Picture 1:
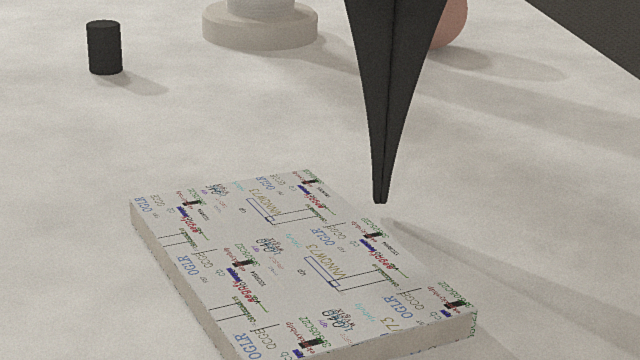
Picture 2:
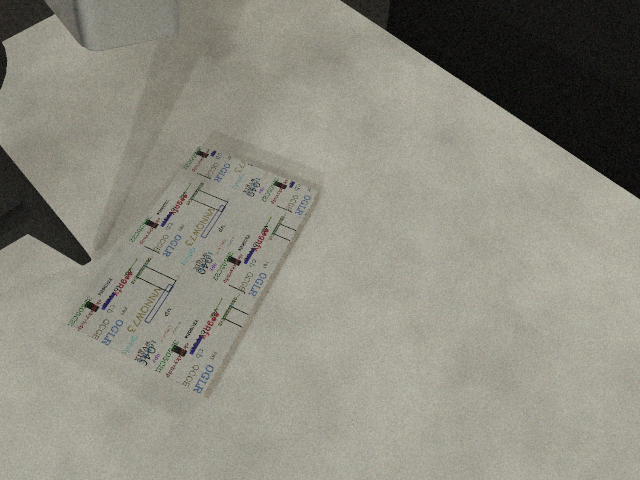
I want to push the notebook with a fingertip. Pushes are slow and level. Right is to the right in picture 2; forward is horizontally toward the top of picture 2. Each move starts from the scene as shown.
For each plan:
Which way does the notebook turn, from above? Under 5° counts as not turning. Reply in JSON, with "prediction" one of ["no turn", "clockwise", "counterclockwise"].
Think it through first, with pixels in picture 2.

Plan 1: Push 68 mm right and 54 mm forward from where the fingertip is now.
Center of mass: (203, 257)
Path: (85, 260) to (209, 182)
Looking along the push, its line passes 42 mm left of the center of mass.
Pushing on the left turns it clockwise.
Answer: {"prediction": "clockwise"}

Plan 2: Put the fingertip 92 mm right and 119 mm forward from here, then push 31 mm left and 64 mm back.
Center of mass: (203, 257)
Path: (253, 107) to (199, 183)
Looking along the push, its line passes 30 mm right of the center of mass.
Pushing on the right turns it counterclockwise.
Answer: {"prediction": "counterclockwise"}

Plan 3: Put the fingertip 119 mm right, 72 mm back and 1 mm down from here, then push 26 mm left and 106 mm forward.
Center of mass: (203, 257)
Path: (281, 384) to (246, 209)
Looking along the push, its line passes 30 mm right of the center of mass.
Pushing on the right turns it counterclockwise.
Answer: {"prediction": "counterclockwise"}

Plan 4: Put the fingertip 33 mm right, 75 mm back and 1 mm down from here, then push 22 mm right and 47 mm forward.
Center of mass: (203, 257)
Path: (117, 391) to (172, 305)
The line of the push goes through the center of mass.
That leaves almost no lever to turn it.
Answer: {"prediction": "no turn"}

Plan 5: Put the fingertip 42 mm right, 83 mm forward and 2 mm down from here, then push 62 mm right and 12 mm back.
Center of mass: (203, 257)
Path: (175, 149) to (266, 162)
Looking along the push, its line passes 75 mm left of the center of mass.
Pushing on the left turns it clockwise.
Answer: {"prediction": "clockwise"}

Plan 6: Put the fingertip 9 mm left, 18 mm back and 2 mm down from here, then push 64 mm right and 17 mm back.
Center of mass: (203, 257)
Path: (64, 289) to (169, 316)
Looking along the push, its line passes 39 mm right of the center of mass.
Pushing on the right turns it counterclockwise.
Answer: {"prediction": "counterclockwise"}

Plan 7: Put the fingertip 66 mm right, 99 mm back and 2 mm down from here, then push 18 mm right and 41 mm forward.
Center of mass: (203, 257)
Path: (174, 441) to (217, 358)
Looking along the push, its line passes 36 mm right of the center of mass.
Pushing on the right turns it counterclockwise.
Answer: {"prediction": "counterclockwise"}

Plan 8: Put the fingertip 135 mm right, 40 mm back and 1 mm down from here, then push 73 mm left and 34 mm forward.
Center of mass: (203, 257)
Path: (312, 325) to (189, 268)
Looking along the push, its line passes 10 mm left of the center of mass.
Pushing on the left turns it clockwise.
Answer: {"prediction": "clockwise"}
